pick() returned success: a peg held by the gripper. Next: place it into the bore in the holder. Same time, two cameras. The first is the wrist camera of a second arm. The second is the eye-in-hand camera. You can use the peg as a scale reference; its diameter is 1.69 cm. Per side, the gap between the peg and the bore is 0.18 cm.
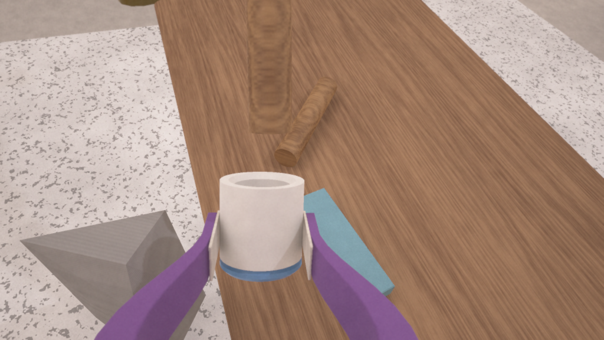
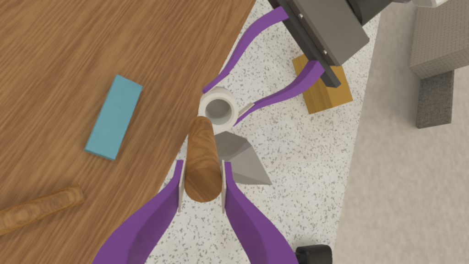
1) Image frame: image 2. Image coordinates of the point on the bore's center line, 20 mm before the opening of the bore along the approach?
[219, 119]

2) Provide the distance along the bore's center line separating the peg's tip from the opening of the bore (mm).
16

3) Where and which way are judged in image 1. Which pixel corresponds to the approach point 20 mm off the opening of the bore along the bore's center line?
[263, 124]

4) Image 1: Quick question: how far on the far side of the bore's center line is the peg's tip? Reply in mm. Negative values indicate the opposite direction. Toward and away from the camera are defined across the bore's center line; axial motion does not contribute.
14

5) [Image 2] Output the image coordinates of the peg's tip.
[200, 127]

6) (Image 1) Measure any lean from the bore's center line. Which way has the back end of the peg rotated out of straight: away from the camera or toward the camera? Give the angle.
Toward the camera, 2°

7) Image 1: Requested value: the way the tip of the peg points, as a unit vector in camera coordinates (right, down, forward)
[0.00, 0.98, 0.20]

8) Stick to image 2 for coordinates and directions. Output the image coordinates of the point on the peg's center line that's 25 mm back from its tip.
[201, 138]

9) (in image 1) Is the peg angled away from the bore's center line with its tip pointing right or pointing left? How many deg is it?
2° right

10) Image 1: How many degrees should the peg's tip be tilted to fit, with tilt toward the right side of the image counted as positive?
-2°

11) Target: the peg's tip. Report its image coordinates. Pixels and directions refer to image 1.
[270, 131]

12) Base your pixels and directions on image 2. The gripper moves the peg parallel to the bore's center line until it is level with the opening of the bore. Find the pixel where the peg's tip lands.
[201, 121]

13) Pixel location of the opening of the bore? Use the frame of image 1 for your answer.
[262, 179]

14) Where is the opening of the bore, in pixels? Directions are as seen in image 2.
[218, 112]

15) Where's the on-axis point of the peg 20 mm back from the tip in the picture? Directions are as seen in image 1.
[269, 79]

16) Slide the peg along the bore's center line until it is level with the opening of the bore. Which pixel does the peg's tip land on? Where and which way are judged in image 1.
[269, 172]

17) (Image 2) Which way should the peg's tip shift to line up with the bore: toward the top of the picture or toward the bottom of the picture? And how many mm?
7 mm up

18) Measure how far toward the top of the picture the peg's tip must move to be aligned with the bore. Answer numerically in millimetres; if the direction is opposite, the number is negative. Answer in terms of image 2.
7
